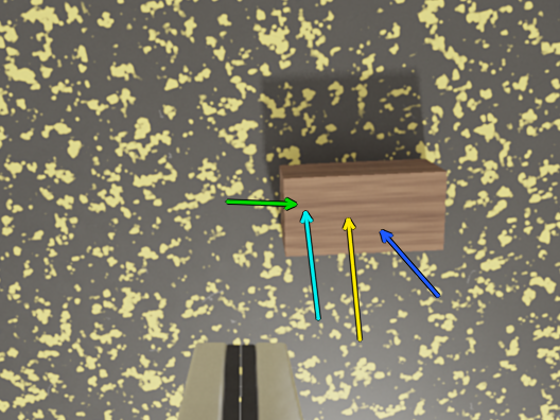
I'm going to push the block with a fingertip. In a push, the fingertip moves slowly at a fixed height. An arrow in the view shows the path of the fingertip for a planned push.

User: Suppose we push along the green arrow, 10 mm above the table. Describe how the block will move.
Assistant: It slides along with almost no turn.
